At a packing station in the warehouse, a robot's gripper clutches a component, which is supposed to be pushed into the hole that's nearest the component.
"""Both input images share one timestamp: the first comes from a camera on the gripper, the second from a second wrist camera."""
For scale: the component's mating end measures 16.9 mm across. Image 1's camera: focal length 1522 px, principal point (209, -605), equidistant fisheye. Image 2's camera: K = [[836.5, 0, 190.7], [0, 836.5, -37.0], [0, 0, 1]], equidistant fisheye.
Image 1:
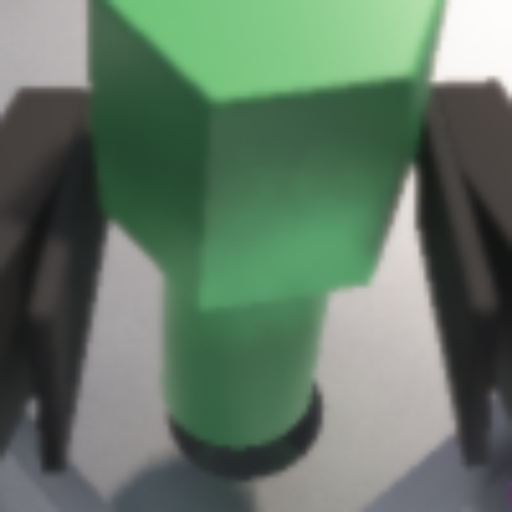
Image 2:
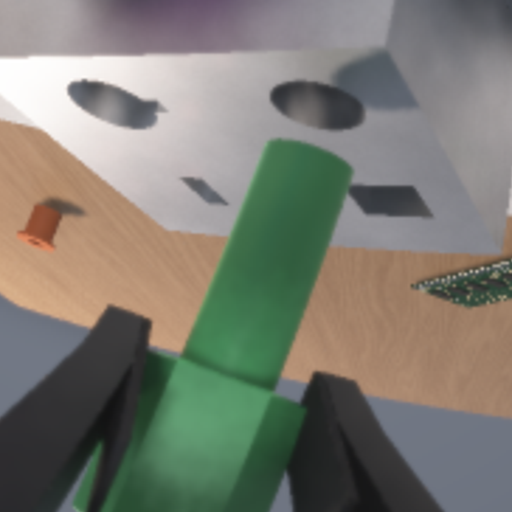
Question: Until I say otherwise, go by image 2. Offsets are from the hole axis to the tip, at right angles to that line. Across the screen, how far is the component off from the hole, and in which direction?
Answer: 1 mm to the right

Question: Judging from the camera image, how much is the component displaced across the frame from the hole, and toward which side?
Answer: 1 mm toward the right

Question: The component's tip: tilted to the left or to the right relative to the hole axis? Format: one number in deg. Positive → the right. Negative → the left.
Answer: 5

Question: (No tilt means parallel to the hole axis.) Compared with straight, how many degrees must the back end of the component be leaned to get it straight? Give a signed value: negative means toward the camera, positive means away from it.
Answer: -5°
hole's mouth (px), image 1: (245, 410)
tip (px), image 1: (235, 382)
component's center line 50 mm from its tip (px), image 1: (262, 131)
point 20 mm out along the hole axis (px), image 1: (242, 350)
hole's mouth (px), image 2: (317, 106)
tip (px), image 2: (309, 159)
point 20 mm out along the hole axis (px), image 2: (291, 204)
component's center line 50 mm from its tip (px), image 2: (206, 424)
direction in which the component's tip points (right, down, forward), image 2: [0.37, -0.81, 0.46]
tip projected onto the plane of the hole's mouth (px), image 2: (322, 107)
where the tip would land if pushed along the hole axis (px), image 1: (237, 413)

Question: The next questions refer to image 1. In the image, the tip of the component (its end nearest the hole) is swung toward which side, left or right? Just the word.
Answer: left

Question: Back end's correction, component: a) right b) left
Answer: b
